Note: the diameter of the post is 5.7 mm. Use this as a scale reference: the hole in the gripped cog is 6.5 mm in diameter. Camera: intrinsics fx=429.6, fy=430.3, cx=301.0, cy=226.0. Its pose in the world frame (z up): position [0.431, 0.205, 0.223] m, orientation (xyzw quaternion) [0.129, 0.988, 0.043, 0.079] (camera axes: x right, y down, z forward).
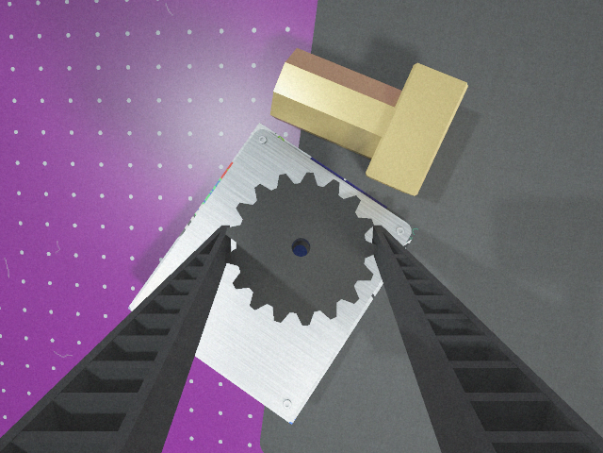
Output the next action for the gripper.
It's lined up and straight, so slide it straight on.
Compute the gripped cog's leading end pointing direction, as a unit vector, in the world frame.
[0.19, 0.17, -0.97]
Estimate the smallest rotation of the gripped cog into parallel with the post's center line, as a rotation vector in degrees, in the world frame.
[0, 0, 0]
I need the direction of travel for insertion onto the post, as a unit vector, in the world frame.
[0.19, 0.17, -0.97]
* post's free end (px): (300, 252)
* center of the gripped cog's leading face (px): (301, 249)
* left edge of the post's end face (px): (293, 252)
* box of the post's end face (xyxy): [293, 245, 307, 259]
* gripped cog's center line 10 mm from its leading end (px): (301, 247)
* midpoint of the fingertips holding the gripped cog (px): (301, 237)
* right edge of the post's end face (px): (307, 252)
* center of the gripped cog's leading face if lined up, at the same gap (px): (299, 250)
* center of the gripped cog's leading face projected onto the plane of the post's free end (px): (301, 250)
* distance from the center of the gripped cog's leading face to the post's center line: 0.6 mm
